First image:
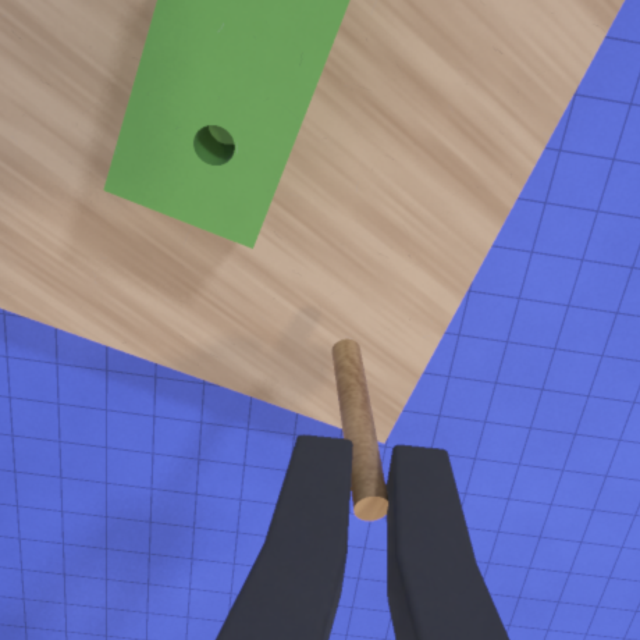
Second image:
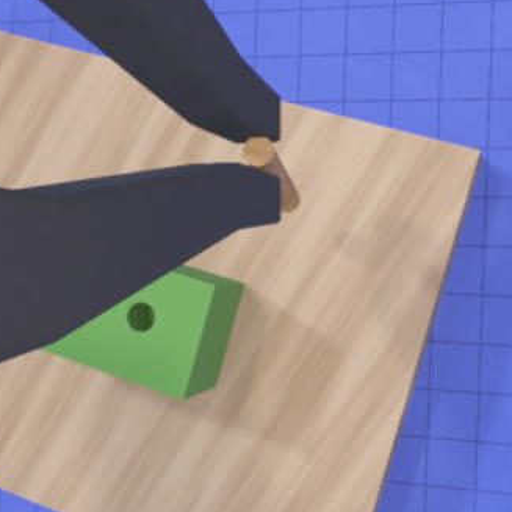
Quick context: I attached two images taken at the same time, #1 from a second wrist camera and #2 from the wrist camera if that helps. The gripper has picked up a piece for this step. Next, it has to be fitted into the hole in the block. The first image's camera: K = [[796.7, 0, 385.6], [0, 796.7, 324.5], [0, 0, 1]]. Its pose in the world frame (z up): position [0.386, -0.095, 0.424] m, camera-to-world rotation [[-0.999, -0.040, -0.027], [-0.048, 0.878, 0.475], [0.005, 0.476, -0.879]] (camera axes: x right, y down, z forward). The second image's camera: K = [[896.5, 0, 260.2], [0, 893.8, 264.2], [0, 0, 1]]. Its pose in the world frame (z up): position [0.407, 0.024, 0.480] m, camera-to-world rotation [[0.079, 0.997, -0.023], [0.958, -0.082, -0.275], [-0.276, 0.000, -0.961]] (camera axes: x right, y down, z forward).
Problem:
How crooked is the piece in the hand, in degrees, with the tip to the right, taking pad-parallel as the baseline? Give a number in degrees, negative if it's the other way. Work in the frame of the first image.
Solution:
-9
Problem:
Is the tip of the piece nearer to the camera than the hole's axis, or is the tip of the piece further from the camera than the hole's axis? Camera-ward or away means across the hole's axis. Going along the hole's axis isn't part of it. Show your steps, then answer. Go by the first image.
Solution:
The first image: tip at (346, 350), hole at (214, 145)
The second image: tip at (287, 200), hole at (140, 317)
Let g be the gap along the axis, d the offset away from the first image's camera, and s the offset to the right in the first image
s ≈ 30.9 mm
In the first image it looks 17.0 mm out along the axis: 0.33 g + 0.89 d - 0.32 s = 17.0
In the second image it looks -33.5 mm out along the axis: 0.4 g - 0.87 d - 0.28 s = -33.5
Solving: g = 2.0 mm, d = 29.5 mm
So: further
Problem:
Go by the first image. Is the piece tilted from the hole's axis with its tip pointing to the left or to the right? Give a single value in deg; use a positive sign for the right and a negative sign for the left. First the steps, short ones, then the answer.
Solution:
Tip at (346, 350)
30 mm back along its center line: (365, 470)
If it were straight, that would be at (338, 451)
The difference has a component of 32.9 px to the right
At about 6.54 px/mm, that's 32.9 / 6.54 = 5.0 mm
Its rear end leans asin(5.0 / 30) = 10° that way, so its tip points to the left
So: -10
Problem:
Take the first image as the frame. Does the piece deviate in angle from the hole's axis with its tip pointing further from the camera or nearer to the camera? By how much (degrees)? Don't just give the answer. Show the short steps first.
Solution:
Tip at (346, 350)
30 mm back along its center line: (365, 470)
If it were straight, that would be at (338, 451)
The difference has a component of 13.7 px further from the camera
At about 5.37 px/mm, that's 13.7 / 5.37 = 2.6 mm
Its rear end leans asin(2.6 / 30) = 5° that way, so its tip points nearer to the camera
So: nearer, 5°
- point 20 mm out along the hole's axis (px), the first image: (187, 185)
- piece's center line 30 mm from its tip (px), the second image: (265, 162)
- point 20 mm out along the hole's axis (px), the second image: (100, 322)
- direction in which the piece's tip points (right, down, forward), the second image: [0.16, 0.15, 0.98]
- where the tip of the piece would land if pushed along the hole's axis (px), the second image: (290, 200)
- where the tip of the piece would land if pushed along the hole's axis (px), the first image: (346, 344)
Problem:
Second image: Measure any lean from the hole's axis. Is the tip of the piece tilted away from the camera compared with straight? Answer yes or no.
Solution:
yes
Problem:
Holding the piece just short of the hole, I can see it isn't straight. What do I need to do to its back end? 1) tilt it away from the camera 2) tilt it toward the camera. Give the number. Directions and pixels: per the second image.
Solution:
1
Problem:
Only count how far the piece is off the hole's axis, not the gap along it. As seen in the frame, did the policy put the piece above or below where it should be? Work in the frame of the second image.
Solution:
Above
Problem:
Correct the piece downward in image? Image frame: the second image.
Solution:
Yes
